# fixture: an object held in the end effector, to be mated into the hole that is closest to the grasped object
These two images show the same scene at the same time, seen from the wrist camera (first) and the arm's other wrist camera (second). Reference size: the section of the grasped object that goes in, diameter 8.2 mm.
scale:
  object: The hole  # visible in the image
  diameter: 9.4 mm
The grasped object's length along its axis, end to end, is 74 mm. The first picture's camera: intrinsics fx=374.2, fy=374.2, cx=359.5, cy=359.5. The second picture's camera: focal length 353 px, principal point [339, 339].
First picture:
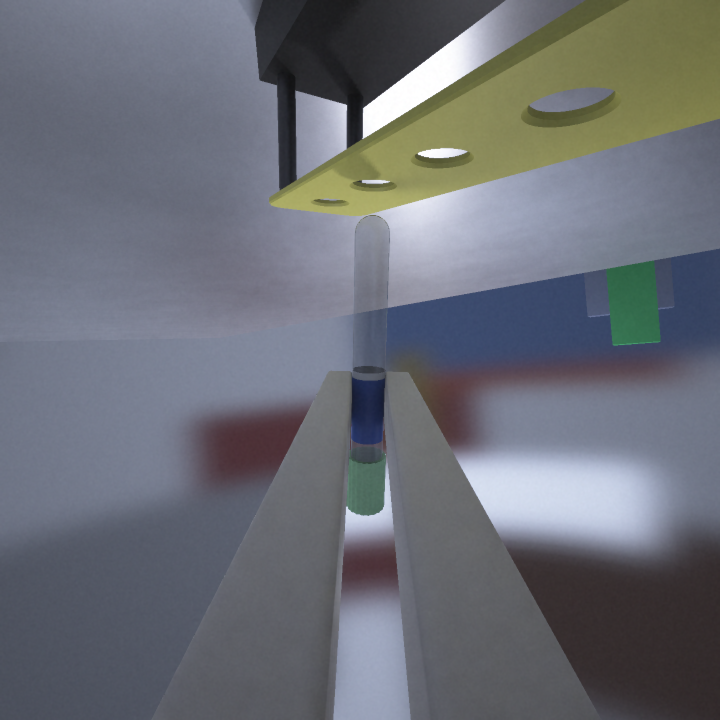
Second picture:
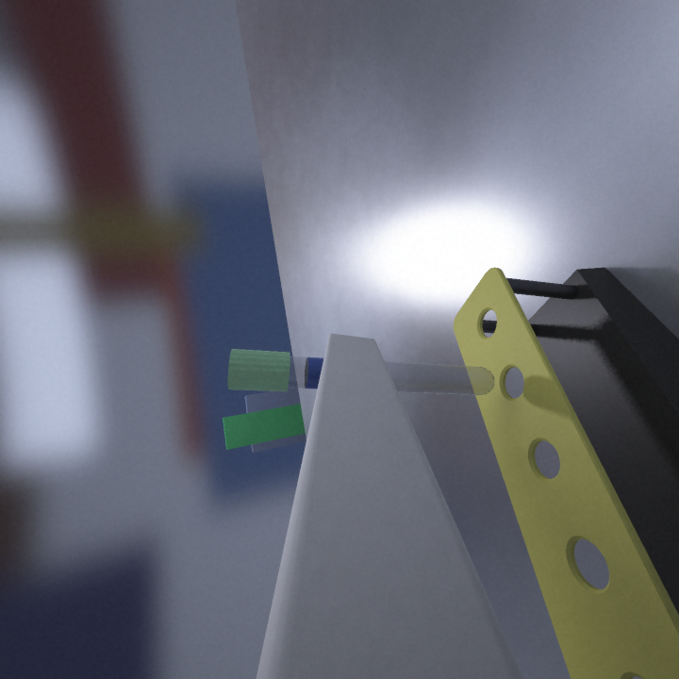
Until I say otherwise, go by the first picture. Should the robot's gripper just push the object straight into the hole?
Yes. It's lined up and straight, so slide it straight in.
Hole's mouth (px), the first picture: [373, 186]
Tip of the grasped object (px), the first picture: [372, 215]
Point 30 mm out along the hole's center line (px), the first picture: [369, 318]
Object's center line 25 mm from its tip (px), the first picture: [370, 323]
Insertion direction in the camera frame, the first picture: [0.02, -0.98, -0.21]
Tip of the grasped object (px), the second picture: [491, 381]
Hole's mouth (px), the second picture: [511, 382]
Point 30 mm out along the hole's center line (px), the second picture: [416, 378]
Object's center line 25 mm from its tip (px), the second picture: [412, 377]
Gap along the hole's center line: 6.2 mm
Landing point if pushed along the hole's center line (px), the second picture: [510, 382]
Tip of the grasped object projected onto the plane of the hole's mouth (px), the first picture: [373, 186]
